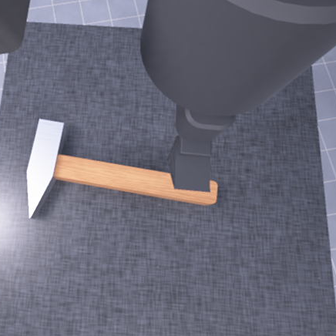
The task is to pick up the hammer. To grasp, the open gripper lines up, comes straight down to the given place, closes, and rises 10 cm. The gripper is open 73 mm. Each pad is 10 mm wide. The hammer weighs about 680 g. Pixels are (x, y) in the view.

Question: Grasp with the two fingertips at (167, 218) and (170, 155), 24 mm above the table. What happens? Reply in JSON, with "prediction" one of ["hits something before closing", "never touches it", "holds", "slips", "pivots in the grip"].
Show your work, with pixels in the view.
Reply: Way in: clear.
Between the pads: nothing. They close 2 mm short of it.
Answer: {"prediction": "never touches it"}
